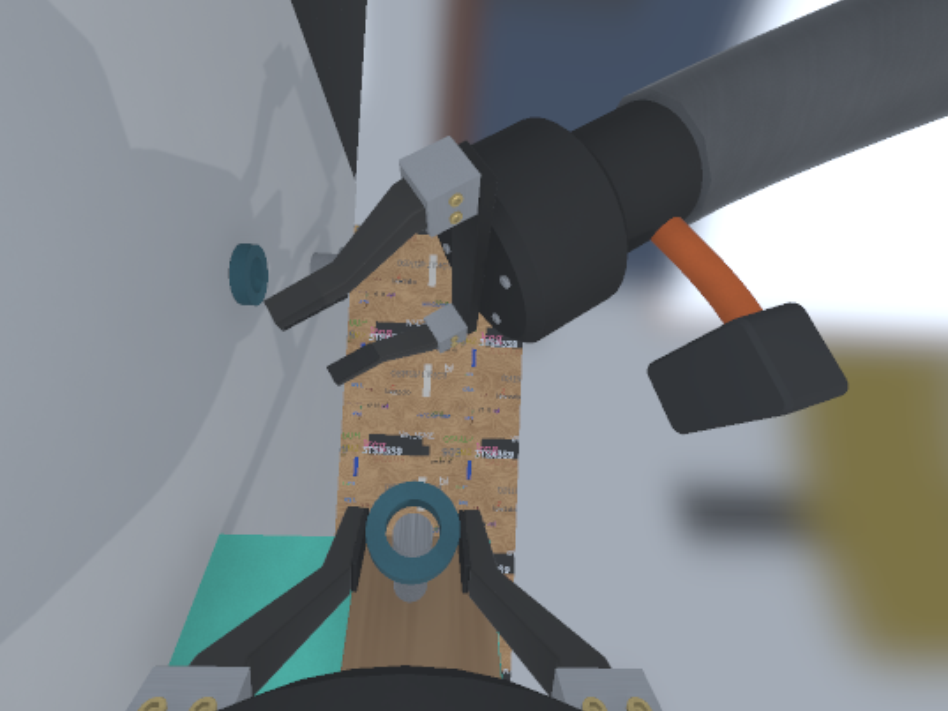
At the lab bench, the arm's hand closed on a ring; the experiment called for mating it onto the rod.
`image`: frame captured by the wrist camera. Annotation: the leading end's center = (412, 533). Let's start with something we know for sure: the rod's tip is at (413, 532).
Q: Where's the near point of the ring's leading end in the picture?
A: (410, 584)
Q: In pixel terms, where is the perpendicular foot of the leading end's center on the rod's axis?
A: (413, 516)
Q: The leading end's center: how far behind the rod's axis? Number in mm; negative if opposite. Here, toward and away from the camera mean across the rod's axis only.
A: -5.5
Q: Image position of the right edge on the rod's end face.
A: (433, 532)
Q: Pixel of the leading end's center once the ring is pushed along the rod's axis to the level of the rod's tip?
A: (412, 549)
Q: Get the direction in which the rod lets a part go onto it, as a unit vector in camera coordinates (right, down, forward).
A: [-0.08, 0.75, 0.65]
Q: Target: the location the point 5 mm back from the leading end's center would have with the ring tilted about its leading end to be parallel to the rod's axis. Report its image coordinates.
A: (413, 525)
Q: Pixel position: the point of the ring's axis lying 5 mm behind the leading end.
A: (413, 528)
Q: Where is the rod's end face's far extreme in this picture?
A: (414, 513)
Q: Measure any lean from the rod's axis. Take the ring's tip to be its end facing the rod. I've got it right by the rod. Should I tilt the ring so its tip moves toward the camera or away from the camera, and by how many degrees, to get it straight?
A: Tip toward the camera, 9°
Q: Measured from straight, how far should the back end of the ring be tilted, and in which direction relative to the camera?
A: 9°, away from the camera
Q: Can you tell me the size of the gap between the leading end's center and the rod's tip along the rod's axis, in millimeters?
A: 11.0
